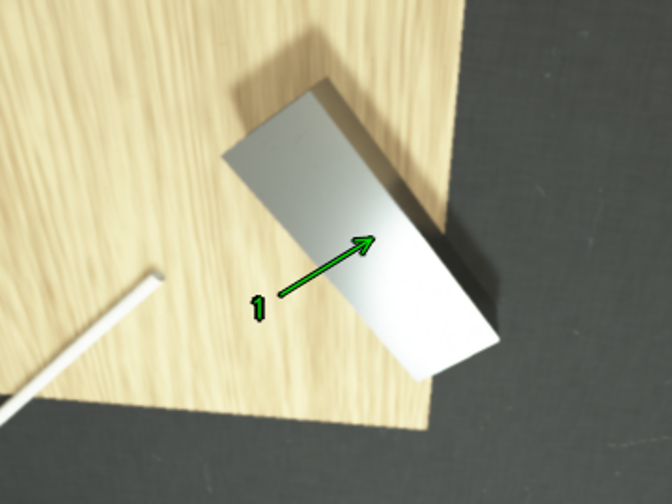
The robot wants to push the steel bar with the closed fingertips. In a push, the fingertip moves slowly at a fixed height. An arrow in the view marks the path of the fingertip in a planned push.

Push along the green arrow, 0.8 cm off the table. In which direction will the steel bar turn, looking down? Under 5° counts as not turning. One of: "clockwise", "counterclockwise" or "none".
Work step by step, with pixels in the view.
The push goes from (280, 294) to (371, 239).
In the view, it goes mostly right.
The center of mass is at (376, 241). Projected to the push's height, it's at (378, 235).
The push's line passes through the center of mass.
Pushing right, through the center of mass, slides it with almost no turn.
Answer: none
